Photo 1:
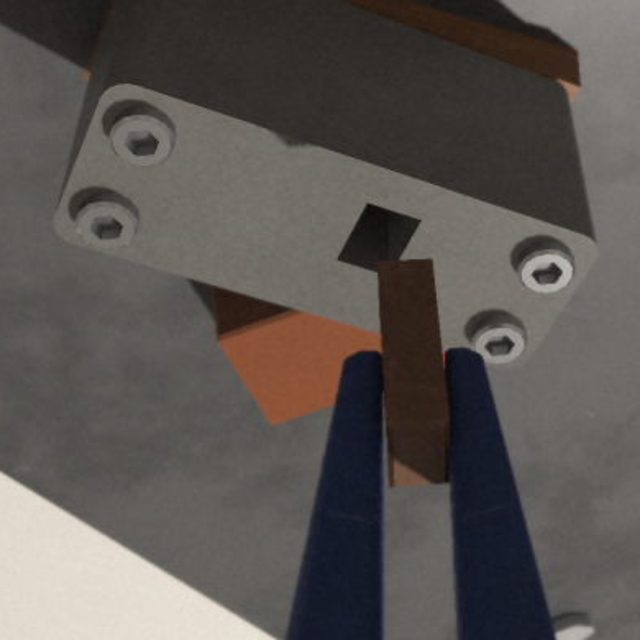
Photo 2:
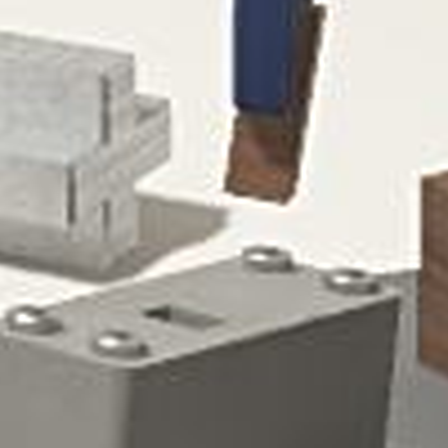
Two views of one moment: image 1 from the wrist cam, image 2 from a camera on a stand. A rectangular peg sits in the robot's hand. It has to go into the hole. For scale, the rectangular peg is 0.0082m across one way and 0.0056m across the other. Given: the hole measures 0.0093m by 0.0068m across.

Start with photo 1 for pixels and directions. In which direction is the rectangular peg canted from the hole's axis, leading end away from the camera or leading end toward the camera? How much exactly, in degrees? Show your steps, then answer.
If it were straight, the rectangular peg would be seen about 42° from end-on
It's seen about 38° from end-on
Its rear end leans 42 - 38 = 4° toward the camera, so its leading end points away from the camera
So: Away, 4 degrees

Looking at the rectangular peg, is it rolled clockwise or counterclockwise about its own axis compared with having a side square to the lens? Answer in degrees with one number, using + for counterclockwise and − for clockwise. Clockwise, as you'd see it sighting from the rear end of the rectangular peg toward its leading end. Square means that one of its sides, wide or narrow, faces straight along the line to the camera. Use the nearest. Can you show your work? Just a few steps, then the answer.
Across its leading end, its midline runs from (383,289) to (427,287)
Square to the camera, that would run from (383,290) to (427,286)
So it's rolled about 2° clockwise
So: -2

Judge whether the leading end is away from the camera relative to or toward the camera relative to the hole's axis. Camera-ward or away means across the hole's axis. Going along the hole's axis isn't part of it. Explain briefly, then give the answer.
Photo 1: leading end at (405,288), hole at (378,240)
Photo 2: leading end at (259,195), hole at (183,317)
Let g be the gap along the axis, d the offset away from photo 1's camera, and s the offset to the right in photo 1
s ≈ 2.8 mm
In photo 1 it looks 5.0 mm out along the axis: 0.65 g + 0.76 d - 0.01 s = 5.0
In photo 2 it looks 15.8 mm out along the axis: 0.96 g + 0.04 d - 0.26 s = 15.8
Solving: g = 17.6 mm, d = -8.4 mm
So: Toward

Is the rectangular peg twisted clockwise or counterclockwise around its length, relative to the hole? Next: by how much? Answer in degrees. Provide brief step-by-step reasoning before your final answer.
Across its leading end, its midline runs from (383,289) to (427,287)
Matched to the hole, that would run from (384,282) to (425,294)
So it's rolled about 25° counterclockwise
So: Counterclockwise, 25 degrees

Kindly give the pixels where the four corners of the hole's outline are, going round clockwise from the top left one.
(367,202), (421,220), (389,276), (336,259)

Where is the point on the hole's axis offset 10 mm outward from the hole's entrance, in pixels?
(379,298)

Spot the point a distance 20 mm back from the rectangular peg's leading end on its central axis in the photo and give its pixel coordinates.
(416,421)

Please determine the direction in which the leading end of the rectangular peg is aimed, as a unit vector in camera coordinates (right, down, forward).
[-0.11, -0.58, 0.81]

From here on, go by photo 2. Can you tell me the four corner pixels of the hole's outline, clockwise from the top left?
(136,313), (168,305), (230,322), (198,330)

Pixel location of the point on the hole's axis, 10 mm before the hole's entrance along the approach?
(190,240)

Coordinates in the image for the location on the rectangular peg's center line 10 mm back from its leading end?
(271,117)

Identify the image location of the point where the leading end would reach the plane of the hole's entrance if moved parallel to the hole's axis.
(245,332)

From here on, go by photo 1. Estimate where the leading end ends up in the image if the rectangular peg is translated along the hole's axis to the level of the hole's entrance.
(401,184)

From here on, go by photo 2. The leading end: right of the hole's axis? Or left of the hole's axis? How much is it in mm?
Right, 7.6 mm

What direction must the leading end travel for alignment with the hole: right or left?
Left
